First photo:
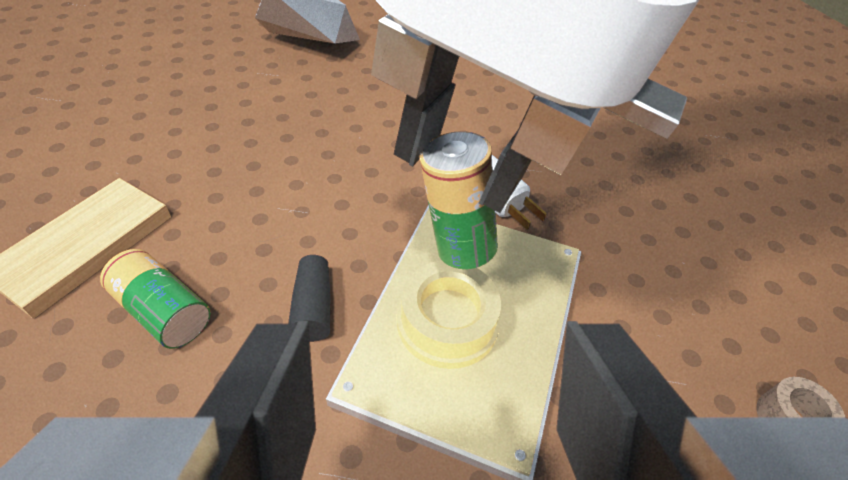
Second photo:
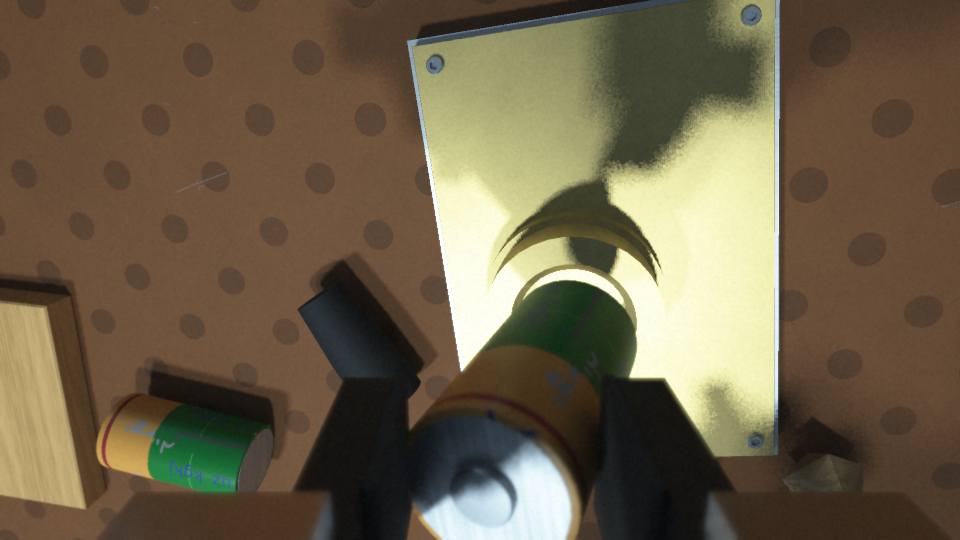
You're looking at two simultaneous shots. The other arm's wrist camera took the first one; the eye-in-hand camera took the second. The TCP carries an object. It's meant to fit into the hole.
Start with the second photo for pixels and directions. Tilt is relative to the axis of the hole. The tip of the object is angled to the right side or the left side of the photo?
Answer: It is angled to the right side.
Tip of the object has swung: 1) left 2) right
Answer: 2
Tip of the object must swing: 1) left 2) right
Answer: 1
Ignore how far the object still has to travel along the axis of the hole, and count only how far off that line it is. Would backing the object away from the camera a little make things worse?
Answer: No
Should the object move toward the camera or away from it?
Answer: away
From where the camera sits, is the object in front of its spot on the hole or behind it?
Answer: in front
